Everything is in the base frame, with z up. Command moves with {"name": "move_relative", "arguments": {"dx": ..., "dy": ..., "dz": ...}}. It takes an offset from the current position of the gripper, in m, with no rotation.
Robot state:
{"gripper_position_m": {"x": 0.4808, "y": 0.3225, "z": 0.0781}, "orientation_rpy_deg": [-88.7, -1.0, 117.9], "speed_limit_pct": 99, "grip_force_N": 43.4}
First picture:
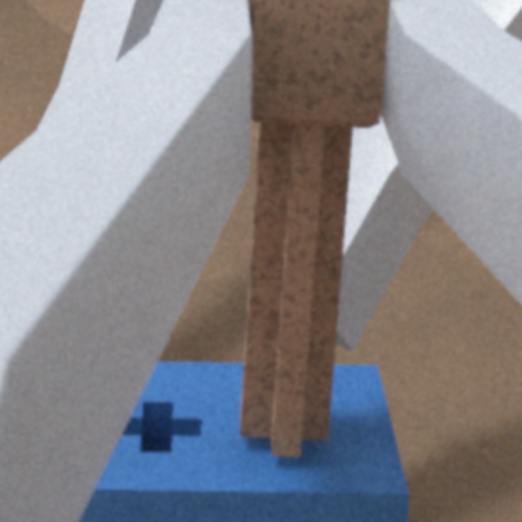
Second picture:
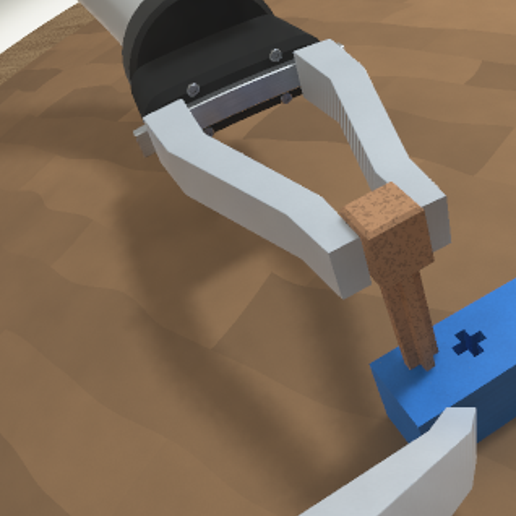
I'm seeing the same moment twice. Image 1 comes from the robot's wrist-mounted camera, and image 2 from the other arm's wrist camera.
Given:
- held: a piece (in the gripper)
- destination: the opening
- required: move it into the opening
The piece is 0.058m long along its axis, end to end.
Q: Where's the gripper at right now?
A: {"x": 0.4808, "y": 0.3225, "z": 0.0781}
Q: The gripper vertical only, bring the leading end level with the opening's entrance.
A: {"name": "move_relative", "arguments": {"dx": 0.0000, "dy": 0.0000, "dz": -0.0015}}
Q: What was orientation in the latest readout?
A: [-88.7, -1.0, 117.9]
